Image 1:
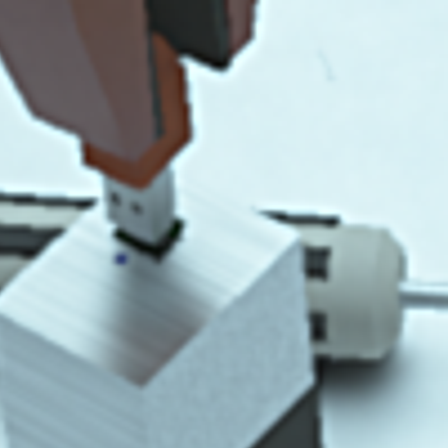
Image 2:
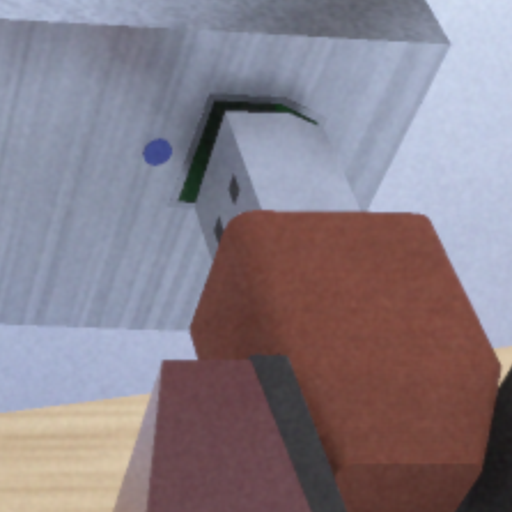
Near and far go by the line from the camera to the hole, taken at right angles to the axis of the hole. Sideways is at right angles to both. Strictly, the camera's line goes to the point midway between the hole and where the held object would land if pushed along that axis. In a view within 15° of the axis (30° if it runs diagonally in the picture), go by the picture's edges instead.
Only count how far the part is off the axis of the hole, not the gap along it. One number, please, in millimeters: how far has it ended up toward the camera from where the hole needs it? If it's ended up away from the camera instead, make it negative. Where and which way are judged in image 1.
-0.6 mm
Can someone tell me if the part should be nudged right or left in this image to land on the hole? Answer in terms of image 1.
It should be nudged right.
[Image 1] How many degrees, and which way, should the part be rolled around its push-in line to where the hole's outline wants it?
2° clockwise.
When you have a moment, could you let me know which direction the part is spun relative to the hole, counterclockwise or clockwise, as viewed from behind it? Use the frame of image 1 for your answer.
Counterclockwise
